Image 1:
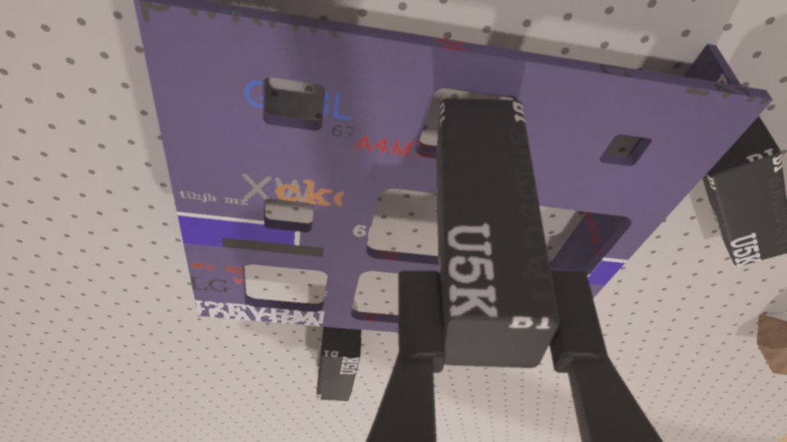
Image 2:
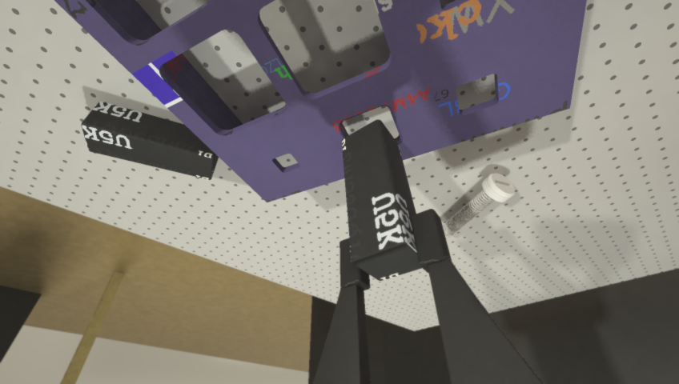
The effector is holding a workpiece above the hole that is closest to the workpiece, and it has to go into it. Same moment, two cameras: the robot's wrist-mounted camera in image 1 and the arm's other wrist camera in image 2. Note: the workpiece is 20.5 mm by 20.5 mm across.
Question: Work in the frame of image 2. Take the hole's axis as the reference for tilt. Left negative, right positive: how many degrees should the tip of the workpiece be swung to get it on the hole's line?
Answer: 2°
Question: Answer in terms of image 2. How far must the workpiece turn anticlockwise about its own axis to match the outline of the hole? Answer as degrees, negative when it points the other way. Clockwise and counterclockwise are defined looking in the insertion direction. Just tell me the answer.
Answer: -10
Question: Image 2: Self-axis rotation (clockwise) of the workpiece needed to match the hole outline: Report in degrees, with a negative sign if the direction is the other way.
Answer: 10
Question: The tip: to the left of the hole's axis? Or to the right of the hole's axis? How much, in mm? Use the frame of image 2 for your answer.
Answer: Left, 1 mm
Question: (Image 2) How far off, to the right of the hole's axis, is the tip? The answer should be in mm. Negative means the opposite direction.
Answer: -1
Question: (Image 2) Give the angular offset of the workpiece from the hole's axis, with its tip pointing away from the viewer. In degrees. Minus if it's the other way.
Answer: 0
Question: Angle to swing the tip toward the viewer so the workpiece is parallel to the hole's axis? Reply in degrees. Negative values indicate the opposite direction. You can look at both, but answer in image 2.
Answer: 0
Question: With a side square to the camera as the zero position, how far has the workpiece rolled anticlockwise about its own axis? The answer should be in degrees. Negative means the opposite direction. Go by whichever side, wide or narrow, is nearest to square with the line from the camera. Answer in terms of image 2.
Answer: 23
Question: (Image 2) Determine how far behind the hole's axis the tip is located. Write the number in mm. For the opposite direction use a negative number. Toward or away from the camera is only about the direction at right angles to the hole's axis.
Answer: 3
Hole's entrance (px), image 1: (466, 129)
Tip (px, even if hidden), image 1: (477, 128)
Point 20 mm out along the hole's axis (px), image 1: (473, 183)
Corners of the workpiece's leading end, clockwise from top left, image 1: (442, 98), (520, 100), (508, 156), (437, 154)
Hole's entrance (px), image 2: (371, 133)
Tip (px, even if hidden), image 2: (370, 142)
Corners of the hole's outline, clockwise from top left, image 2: (339, 123), (387, 105), (401, 142), (358, 156)
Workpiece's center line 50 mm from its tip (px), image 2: (385, 234)
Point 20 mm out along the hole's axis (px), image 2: (375, 164)
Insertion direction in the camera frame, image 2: [0.00, -0.78, 0.62]
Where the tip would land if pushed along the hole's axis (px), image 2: (369, 138)
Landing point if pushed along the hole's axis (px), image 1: (476, 121)
